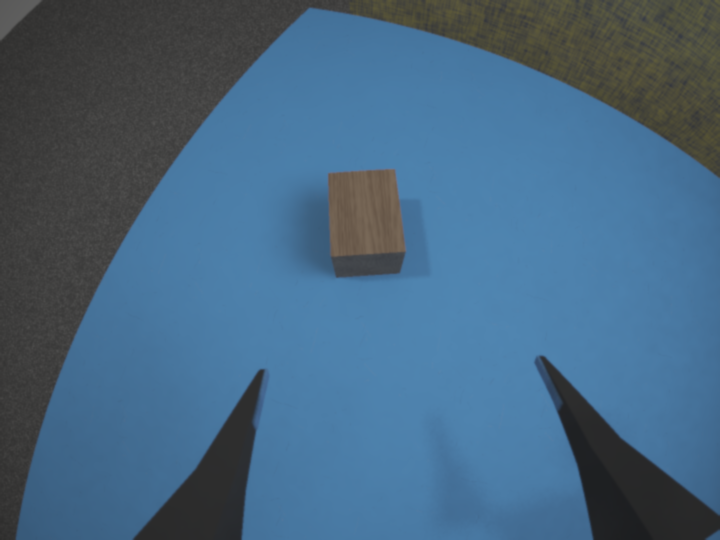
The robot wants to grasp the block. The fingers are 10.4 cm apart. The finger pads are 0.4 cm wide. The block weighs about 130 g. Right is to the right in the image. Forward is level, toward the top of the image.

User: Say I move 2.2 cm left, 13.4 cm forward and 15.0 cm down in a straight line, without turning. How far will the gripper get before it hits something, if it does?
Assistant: All the way
